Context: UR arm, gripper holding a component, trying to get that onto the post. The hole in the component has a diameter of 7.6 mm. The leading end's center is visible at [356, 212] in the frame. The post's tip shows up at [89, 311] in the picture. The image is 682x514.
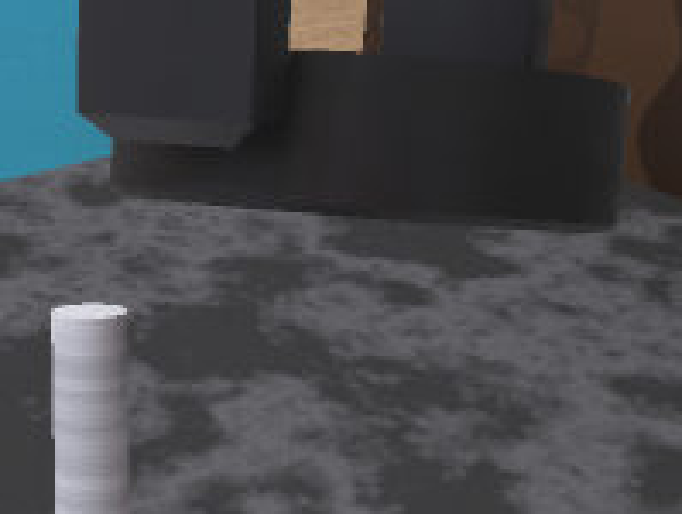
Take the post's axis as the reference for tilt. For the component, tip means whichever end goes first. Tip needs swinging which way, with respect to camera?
Away from the camera.
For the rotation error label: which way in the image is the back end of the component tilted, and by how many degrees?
Right, 4°
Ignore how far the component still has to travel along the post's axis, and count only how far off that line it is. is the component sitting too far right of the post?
yes
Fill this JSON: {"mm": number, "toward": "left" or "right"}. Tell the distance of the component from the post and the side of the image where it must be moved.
{"mm": 23.4, "toward": "left"}
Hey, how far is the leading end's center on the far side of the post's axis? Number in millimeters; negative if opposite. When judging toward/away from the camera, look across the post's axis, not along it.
7.4
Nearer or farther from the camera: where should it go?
nearer
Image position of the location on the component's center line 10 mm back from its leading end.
[366, 100]
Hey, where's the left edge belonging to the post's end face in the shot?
[52, 311]
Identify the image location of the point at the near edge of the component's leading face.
[386, 220]
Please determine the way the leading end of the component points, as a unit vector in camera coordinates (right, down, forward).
[-0.08, 1.00, 0.05]
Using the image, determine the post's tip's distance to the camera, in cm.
12.5 cm
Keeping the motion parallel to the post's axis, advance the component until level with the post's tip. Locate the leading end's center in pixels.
[355, 295]
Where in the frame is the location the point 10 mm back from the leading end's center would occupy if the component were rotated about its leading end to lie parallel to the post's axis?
[358, 99]
